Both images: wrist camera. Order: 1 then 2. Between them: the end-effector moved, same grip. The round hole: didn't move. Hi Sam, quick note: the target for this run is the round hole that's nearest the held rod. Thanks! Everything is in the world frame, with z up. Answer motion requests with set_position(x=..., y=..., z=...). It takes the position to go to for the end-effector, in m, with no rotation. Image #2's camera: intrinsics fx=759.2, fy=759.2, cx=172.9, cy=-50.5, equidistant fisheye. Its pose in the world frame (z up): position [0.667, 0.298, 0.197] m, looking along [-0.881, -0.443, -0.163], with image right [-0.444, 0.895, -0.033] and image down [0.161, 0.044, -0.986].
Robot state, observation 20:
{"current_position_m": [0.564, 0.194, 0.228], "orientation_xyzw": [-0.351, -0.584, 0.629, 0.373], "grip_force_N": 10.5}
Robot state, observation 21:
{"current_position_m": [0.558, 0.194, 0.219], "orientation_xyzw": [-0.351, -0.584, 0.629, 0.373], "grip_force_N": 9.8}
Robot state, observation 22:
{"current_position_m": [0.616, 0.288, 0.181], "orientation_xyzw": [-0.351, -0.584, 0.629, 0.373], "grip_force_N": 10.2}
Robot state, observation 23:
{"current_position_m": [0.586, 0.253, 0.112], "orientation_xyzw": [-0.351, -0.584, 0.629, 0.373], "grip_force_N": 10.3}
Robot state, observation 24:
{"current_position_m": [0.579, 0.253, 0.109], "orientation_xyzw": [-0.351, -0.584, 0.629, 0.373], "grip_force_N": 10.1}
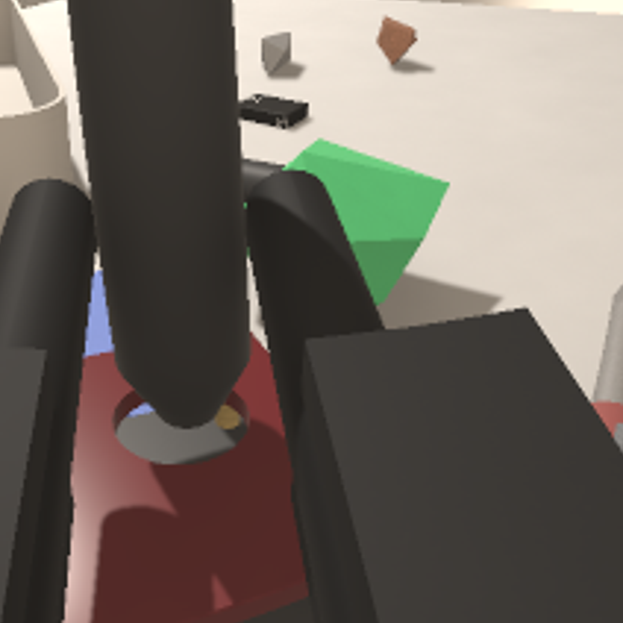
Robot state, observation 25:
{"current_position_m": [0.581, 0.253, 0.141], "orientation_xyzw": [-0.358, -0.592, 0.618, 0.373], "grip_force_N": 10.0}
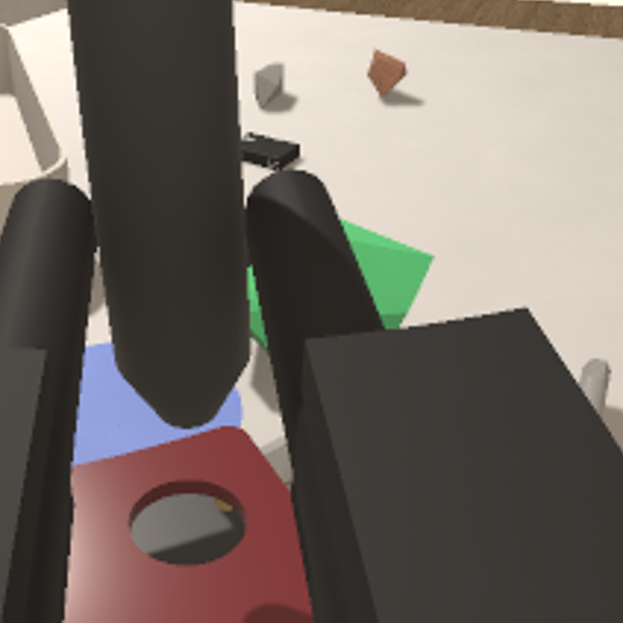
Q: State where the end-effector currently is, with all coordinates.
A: [0.581, 0.253, 0.141]
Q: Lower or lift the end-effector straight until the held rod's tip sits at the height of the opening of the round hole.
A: set_position(x=0.581, y=0.253, z=0.107)
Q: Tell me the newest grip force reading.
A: 10.0 N
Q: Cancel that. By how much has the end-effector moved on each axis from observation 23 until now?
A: [-0.005, 0.000, 0.029]
